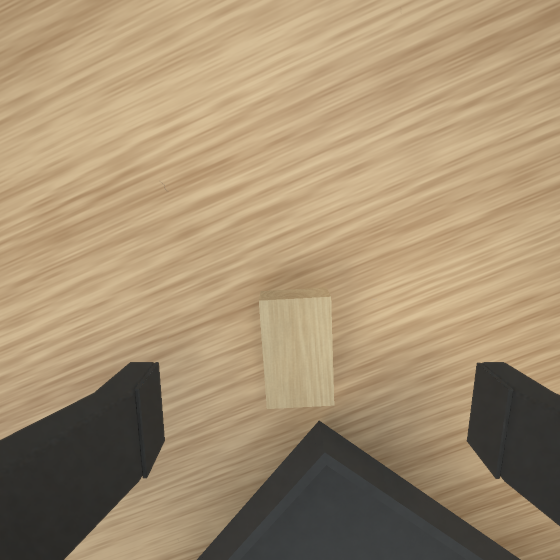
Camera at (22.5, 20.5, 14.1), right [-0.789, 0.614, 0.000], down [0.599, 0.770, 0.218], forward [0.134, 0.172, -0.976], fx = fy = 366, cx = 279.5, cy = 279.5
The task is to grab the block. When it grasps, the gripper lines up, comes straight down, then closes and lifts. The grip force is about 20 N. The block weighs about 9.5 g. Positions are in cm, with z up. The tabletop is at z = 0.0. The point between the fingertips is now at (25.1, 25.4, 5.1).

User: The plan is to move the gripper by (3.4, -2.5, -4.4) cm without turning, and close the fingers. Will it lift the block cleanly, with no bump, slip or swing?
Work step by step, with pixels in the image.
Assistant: Open fingertips: (88, 343) and (303, 343)
Their height above the table: 0.7 cm
Way in: a finger hits the block at (305, 320).
Answer: No.
